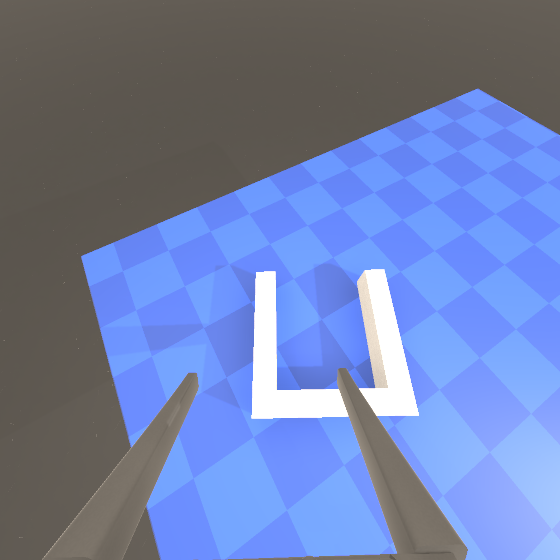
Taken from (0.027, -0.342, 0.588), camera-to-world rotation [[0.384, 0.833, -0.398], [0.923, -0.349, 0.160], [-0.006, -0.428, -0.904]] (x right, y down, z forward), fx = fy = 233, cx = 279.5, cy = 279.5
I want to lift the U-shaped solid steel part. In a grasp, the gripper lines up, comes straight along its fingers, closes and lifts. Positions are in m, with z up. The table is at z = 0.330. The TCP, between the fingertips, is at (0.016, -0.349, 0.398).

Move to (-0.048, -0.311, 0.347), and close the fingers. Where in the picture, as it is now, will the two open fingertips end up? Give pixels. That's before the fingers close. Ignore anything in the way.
(233, 308) and (330, 305)

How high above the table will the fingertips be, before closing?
0.017 m

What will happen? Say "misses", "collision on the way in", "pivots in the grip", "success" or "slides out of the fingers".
pivots in the grip
